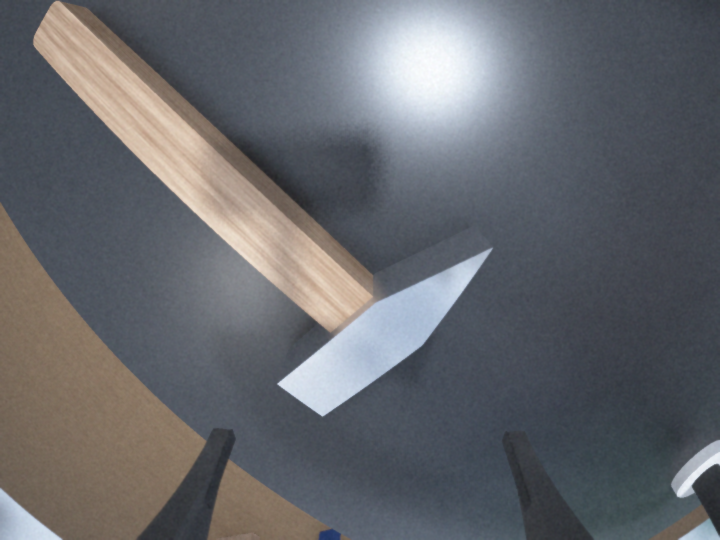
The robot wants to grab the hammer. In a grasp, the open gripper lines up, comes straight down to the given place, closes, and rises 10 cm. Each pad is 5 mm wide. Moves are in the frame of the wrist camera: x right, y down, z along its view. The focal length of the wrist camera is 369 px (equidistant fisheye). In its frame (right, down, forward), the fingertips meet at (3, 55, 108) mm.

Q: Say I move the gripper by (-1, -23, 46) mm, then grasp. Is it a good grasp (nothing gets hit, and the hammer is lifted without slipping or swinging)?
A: No

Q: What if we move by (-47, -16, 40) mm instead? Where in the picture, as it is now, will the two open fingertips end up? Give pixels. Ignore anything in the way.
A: (165, 353) and (360, 364)

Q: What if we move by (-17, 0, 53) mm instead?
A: (236, 385) and (427, 390)

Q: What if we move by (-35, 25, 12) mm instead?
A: (170, 465) and (393, 486)

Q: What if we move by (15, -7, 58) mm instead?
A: (303, 370) and (490, 368)

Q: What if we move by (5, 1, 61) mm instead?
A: (284, 384) and (467, 385)

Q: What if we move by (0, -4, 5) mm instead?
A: (238, 416) and (499, 418)
